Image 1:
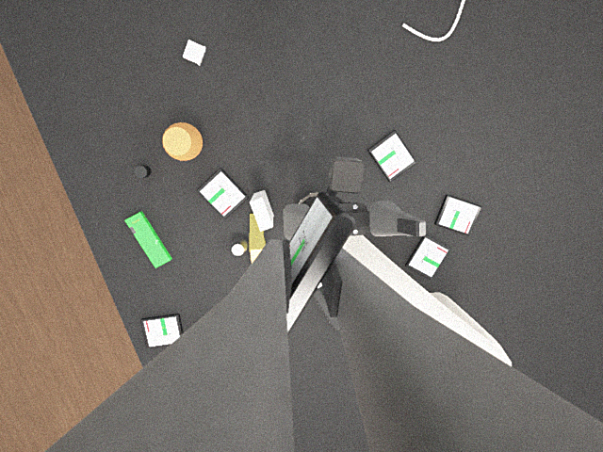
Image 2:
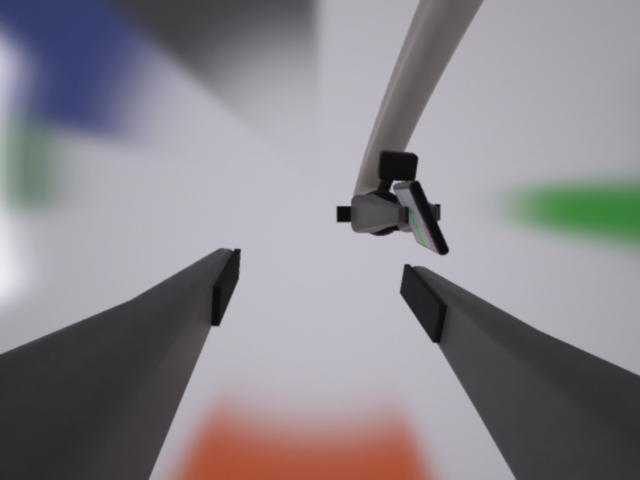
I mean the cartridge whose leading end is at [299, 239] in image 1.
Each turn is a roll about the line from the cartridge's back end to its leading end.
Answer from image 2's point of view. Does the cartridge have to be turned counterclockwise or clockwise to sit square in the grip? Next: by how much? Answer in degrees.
Clockwise, 24.1°
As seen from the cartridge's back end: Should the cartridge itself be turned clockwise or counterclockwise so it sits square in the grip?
Counterclockwise
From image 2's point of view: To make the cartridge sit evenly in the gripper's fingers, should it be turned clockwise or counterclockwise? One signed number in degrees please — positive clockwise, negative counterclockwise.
24.1
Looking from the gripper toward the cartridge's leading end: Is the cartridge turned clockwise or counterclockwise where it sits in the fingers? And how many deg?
Clockwise, 24.1°
